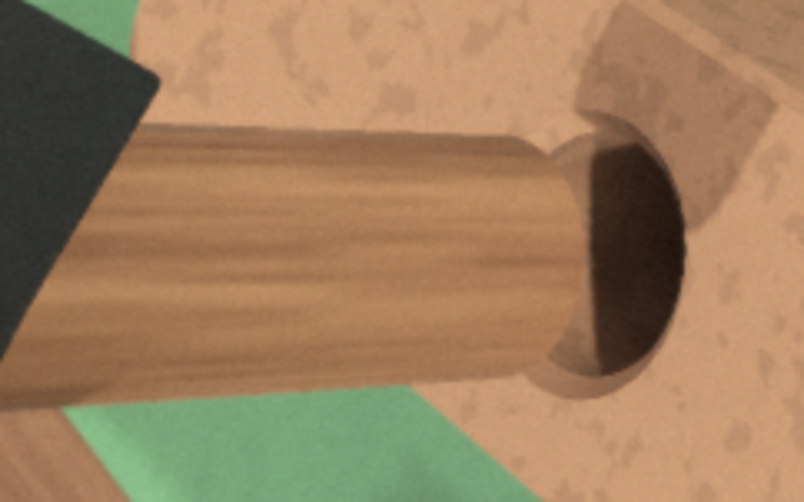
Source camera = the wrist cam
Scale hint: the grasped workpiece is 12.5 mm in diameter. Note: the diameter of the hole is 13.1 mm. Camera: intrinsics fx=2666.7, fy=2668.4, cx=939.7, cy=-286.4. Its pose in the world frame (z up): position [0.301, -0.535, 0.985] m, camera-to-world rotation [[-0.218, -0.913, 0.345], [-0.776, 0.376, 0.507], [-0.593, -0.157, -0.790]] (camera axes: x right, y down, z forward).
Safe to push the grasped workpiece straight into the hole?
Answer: Yes. It's lined up and straight, so guide it straight in.

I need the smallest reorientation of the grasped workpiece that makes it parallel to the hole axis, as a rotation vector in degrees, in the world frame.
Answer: [0, 0, 0]

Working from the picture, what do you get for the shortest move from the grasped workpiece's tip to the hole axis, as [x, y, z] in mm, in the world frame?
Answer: [0.1, 0.0, 0.0]

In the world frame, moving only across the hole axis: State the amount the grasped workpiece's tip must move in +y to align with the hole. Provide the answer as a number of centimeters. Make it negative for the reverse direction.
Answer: 0.00

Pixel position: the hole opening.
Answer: (580, 253)

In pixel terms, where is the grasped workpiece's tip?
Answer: (496, 255)

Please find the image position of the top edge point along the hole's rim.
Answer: (583, 131)

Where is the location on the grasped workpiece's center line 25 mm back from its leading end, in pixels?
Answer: (92, 262)

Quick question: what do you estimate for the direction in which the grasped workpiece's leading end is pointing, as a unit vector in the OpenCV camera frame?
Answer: [0.59, 0.15, 0.79]

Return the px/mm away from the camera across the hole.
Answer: 13.5

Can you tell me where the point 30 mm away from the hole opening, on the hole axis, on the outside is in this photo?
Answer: (115, 255)

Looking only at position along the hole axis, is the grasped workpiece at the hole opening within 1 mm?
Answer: no

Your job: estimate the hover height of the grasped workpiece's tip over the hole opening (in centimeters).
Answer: 0.63 cm

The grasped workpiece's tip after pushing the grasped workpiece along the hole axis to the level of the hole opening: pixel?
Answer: (581, 255)

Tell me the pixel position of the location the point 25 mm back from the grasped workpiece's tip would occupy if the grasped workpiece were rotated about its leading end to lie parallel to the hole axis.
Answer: (91, 257)
